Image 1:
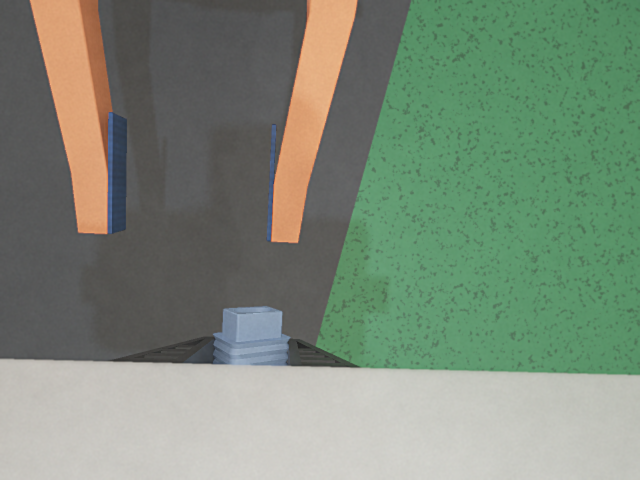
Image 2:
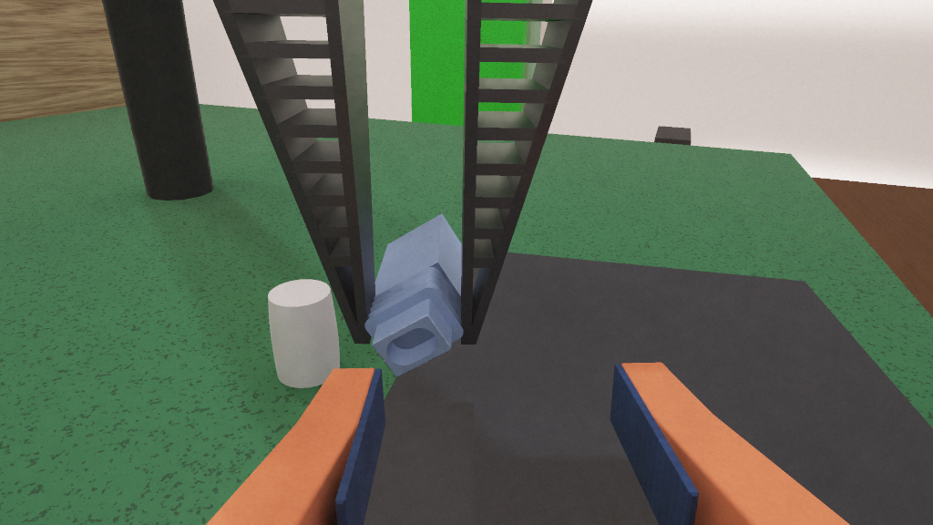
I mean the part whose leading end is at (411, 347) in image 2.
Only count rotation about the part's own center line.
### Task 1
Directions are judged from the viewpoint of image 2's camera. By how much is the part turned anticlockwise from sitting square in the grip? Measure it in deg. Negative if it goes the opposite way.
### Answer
31.4
